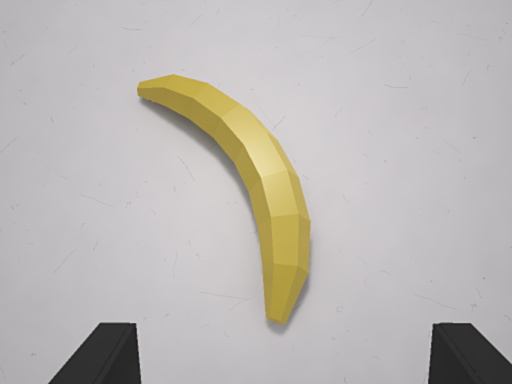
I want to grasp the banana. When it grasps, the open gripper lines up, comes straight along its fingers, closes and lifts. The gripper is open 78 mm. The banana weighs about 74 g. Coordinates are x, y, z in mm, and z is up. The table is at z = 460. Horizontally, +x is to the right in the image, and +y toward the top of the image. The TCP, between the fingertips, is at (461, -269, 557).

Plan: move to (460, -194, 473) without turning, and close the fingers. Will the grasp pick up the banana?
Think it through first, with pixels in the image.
Open fingertips: (199, 224) and (347, 223)
Their height above the table: 13 mm
Way in: clear.
The fingers overlap it by 19 mm from their tips.
Width at the pads: 27 mm
Once gripped, the pads press on it about 10° from head-on.
Weight: about 74 g
Center of mass: (242, 159)
The pads can hold that.
Answer: Yes.
